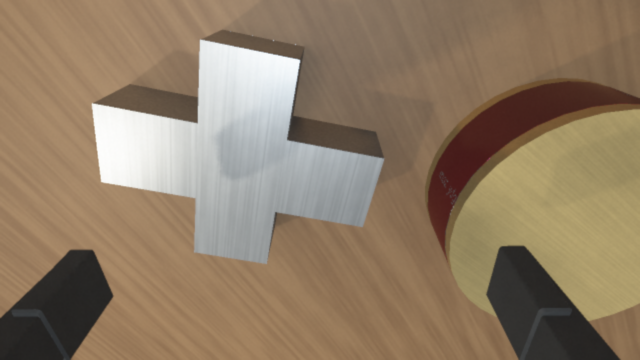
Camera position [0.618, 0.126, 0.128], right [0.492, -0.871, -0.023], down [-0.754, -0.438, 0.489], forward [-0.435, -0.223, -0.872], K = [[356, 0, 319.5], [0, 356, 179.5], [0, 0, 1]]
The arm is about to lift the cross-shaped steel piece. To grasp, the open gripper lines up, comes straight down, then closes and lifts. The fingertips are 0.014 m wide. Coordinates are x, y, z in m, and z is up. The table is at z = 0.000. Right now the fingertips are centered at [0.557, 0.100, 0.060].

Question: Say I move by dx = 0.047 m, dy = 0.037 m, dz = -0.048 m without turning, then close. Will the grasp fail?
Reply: Yes

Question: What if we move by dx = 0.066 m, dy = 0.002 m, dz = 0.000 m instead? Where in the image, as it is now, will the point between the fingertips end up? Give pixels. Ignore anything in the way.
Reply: [456, 25]

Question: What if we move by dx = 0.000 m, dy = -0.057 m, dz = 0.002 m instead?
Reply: [469, 352]
